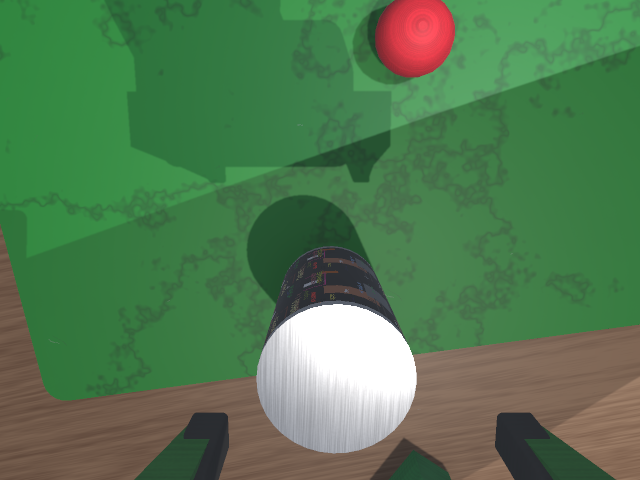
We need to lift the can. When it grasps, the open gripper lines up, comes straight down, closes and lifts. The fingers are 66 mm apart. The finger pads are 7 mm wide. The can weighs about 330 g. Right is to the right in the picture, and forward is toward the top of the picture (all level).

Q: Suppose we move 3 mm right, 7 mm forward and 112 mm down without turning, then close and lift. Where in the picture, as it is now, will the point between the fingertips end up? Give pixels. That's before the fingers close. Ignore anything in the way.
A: (349, 282)

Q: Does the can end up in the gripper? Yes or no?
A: No

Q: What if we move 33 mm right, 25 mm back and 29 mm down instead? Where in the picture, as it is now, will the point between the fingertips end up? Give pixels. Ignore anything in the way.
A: (455, 447)

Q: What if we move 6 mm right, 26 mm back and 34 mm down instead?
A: (370, 443)

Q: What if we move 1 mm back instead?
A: (361, 434)
